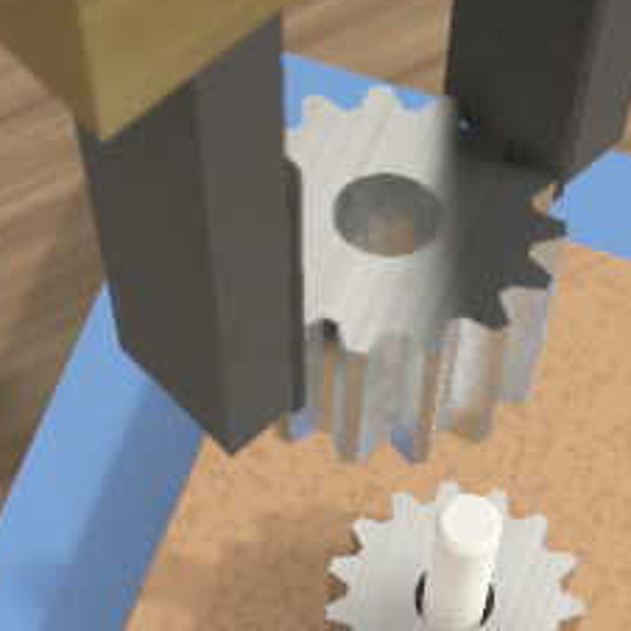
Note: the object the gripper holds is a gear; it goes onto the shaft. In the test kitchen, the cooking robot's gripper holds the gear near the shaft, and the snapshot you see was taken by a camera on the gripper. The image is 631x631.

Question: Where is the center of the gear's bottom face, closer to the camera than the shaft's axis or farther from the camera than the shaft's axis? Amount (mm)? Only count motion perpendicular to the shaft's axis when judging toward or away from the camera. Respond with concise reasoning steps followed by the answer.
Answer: Lower end at (377, 333), shaft at (468, 521)
Gap along the axis ≈ 30.0 mm
Pushed straight on, it lands at (368, 477)
Its miss has a component of 32.7 px farther from the camera
Scale that way ≈ 7.34 px/mm
Offset = 32.7 / 7.34 = 4.5 mm
=> Farther, 4.5 mm
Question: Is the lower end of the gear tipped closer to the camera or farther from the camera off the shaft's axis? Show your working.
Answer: If it were straight, the gear would be seen about 34° from end-on
It's seen about 43° from end-on
Its back end leans 43 - 34 = 9° farther from the camera, so its lower end points closer to the camera
=> Closer
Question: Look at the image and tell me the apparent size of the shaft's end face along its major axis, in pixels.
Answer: 54 px
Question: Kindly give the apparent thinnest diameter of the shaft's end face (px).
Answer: 48 px
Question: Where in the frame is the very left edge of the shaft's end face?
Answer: (441, 518)
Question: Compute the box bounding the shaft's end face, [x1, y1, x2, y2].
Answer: [441, 497, 495, 545]
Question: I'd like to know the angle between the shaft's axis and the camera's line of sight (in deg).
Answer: 28 deg
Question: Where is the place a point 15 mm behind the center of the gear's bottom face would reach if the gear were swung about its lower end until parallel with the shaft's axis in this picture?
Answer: (382, 242)
